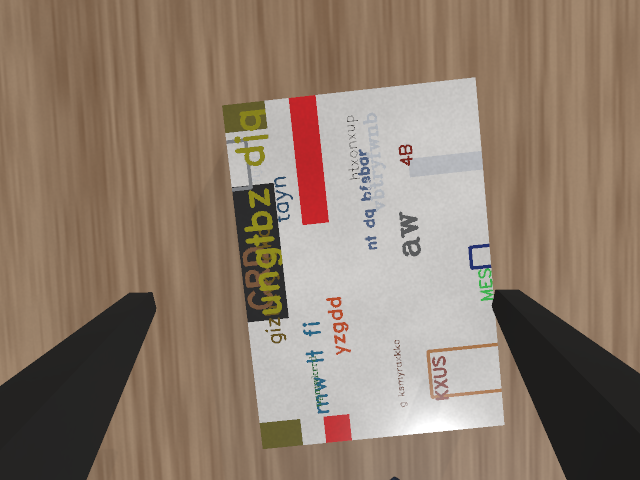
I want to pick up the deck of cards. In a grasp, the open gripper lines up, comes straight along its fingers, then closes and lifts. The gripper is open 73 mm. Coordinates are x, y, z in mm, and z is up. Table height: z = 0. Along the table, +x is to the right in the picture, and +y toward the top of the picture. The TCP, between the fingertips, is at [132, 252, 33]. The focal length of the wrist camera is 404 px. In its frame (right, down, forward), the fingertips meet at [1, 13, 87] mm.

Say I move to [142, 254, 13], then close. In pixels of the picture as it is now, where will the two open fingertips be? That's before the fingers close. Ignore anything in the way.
[226, 274] and [502, 272]

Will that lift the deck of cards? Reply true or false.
true
